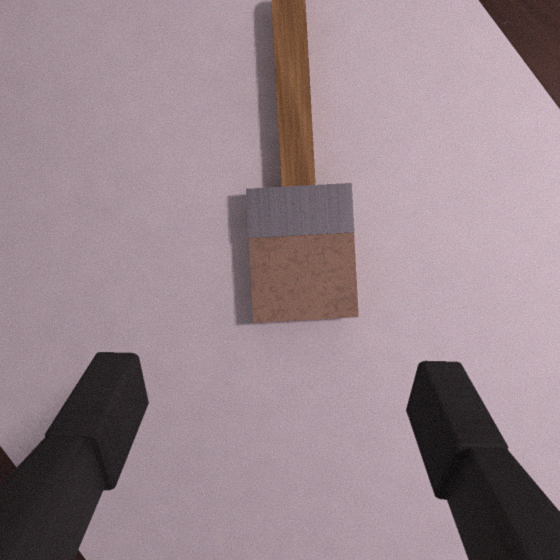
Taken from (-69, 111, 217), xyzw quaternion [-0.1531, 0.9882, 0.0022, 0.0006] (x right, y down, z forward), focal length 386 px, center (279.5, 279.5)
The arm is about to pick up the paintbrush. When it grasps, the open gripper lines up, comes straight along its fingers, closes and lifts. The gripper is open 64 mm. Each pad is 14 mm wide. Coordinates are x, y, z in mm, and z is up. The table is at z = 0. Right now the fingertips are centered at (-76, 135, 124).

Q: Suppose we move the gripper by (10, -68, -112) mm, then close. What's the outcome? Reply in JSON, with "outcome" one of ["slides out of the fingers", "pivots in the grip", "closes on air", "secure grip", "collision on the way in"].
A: {"outcome": "secure grip"}

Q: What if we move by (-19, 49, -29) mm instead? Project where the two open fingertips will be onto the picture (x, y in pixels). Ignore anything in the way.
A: (187, 520) and (390, 525)

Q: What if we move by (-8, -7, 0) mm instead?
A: (185, 360) and (451, 367)
